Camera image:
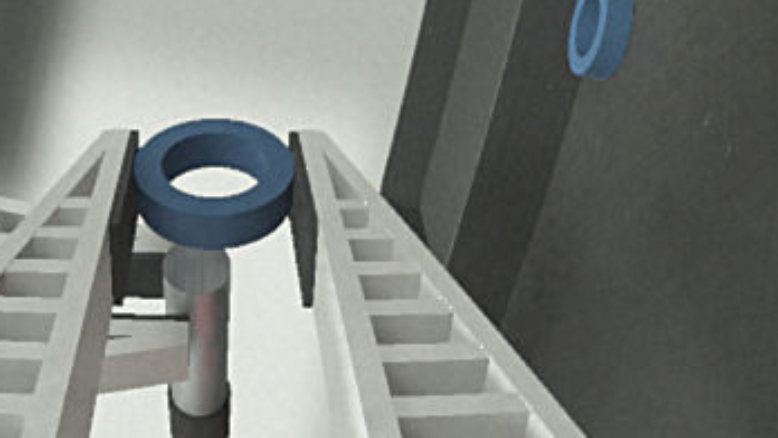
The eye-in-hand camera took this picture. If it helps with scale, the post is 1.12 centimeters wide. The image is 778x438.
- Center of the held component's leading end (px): (214, 198)
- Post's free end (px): (197, 265)
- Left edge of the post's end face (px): (162, 265)
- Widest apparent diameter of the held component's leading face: 156 px
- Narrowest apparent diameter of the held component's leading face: 98 px
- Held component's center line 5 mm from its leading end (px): (214, 173)
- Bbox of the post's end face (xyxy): [162, 238, 231, 294]
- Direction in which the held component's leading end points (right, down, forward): [0.02, 0.81, 0.59]
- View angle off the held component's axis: 51°
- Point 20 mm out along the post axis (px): (195, 187)
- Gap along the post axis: 11.6 mm
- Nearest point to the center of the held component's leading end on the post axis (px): (196, 222)
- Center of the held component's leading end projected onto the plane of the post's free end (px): (214, 242)
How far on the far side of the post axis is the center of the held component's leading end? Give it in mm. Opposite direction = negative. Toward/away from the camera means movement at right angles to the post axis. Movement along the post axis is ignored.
4.6
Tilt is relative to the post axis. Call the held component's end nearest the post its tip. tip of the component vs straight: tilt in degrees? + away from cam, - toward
-12°
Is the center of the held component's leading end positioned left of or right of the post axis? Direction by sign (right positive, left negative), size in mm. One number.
2.8
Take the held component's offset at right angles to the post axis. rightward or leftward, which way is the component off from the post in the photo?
rightward
